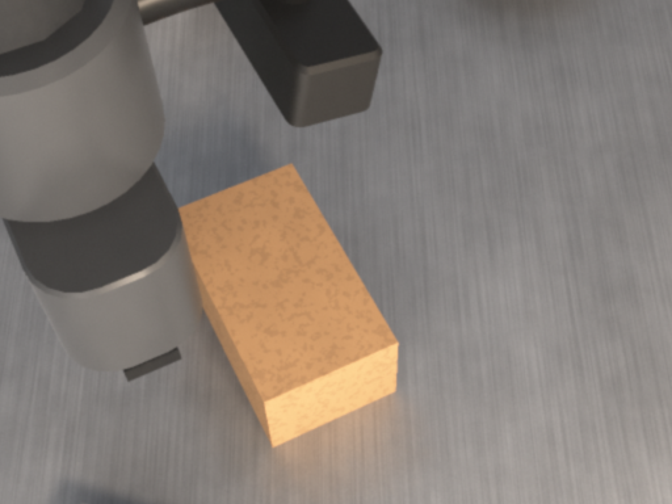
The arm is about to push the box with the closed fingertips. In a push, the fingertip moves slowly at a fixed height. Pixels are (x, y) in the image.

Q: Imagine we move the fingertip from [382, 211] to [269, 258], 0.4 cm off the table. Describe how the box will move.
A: It slides, and turns counterclockwise by about 20° (seen from above).

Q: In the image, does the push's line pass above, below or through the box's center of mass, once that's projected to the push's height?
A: Above it

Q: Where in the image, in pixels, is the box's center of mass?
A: [282, 302]

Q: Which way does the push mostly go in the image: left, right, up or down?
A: left
